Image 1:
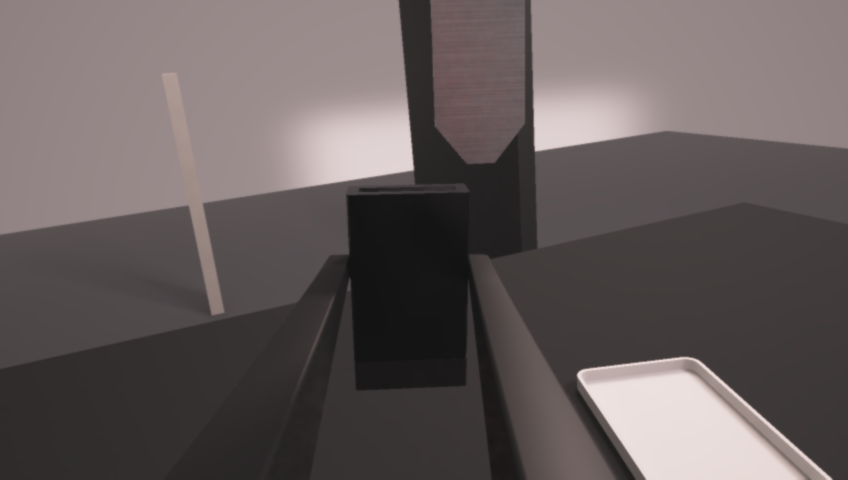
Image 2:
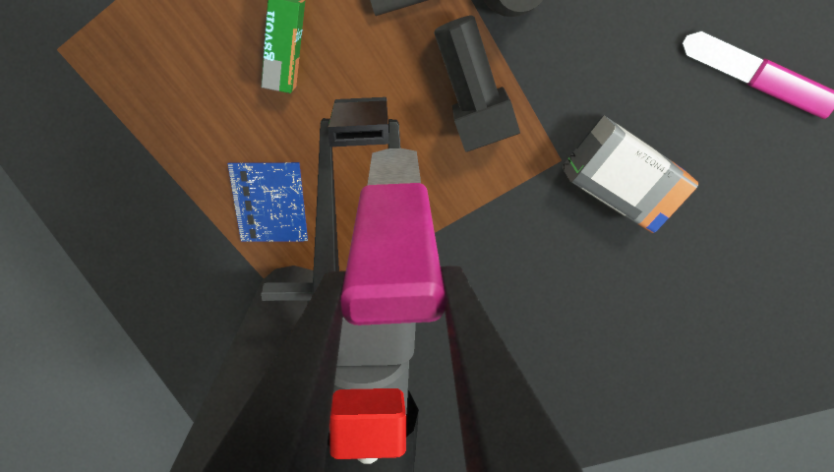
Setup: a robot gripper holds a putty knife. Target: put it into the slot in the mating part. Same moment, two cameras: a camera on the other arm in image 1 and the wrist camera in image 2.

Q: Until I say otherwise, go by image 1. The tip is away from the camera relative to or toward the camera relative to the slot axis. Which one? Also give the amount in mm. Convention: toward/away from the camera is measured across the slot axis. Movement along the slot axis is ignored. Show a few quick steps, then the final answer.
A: Image 1: tip at (480, 163), slot at (407, 189)
Image 2: tip at (394, 149), slot at (358, 135)
Let g be the gap along the axis, d the offset away from image 1's camera, and s the offset to the right in image 1
s ≈ 15.8 mm
In image 1 it looks 5.2 mm out along the axis: 0.98 g + 0.21 d - 0.01 s = 5.2
In image 2 it looks 4.1 mm out along the axis: 0.31 g - 0.95 d - 0.06 s = 4.1
Solving: g = 6.2 mm, d = -3.3 mm
Answer: Toward, 3.3 mm

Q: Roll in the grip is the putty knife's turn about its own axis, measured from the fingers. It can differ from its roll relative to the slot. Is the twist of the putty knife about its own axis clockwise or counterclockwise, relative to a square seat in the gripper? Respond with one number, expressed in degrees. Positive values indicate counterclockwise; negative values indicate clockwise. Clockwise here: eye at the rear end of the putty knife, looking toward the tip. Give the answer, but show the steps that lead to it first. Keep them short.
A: Across its tip, its midline runs from (466, 163) to (494, 162)
Square in the fingers, that would run from (466, 163) to (494, 162)
So it's rolled about 0°
Answer: 0

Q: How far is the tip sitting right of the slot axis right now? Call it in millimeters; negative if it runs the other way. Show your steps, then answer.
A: Tip at (480, 163), slot at (407, 189)
Gap along the axis ≈ 6.3 mm
Pushed straight in, it lands at (480, 192)
Its miss has a component of 72.5 px right
Scale that way ≈ 4.6 px/mm
Offset = 72.5 / 4.6 = 15.8 mm
Answer: 15.8

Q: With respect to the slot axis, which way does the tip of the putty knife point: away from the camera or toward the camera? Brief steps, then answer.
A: If it were straight, the putty knife would be seen about 80° from end-on
It's seen about 86° from end-on
Its rear end leans 86 - 80 = 6° away from the camera, so its tip points toward the camera
Answer: Toward

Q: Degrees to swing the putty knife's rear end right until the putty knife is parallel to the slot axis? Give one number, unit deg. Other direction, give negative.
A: 2

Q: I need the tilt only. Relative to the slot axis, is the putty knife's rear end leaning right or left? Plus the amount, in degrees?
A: Left, 2°

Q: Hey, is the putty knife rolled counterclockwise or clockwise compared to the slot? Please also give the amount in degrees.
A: 0°
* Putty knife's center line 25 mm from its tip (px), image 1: (478, 38)
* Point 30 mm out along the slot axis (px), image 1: (405, 45)
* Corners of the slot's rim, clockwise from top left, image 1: (362, 188), (452, 186), (453, 189), (361, 191)
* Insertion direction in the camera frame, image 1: [0.01, 0.95, 0.30]
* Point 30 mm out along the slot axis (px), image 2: (356, 159)
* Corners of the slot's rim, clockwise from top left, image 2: (335, 133), (381, 131), (381, 137), (336, 139)
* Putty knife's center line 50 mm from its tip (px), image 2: (394, 182)
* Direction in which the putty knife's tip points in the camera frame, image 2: [-0.03, -0.38, 0.92]
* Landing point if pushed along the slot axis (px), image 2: (394, 144)

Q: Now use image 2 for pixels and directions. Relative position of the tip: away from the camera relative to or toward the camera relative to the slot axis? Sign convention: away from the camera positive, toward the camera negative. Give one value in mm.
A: 3.9

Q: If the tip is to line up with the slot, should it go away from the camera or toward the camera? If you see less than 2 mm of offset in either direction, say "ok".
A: Toward

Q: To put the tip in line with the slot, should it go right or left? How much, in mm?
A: Left, 15.6 mm

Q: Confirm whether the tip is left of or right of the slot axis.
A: Right

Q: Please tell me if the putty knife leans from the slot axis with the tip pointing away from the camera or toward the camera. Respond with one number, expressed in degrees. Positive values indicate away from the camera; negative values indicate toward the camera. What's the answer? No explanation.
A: 6

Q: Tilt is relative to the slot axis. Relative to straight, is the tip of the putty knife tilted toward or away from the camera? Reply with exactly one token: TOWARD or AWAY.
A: AWAY
